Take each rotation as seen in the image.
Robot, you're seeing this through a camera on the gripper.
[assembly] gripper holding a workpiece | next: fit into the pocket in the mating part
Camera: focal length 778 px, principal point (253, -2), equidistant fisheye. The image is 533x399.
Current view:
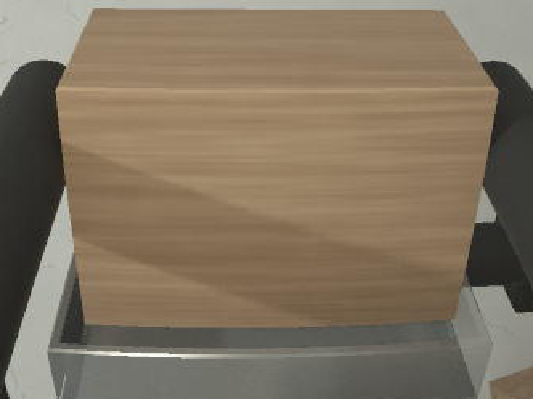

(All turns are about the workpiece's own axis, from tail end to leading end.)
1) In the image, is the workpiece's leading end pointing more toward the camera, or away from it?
Away

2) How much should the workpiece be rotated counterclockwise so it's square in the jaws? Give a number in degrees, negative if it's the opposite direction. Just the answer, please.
0
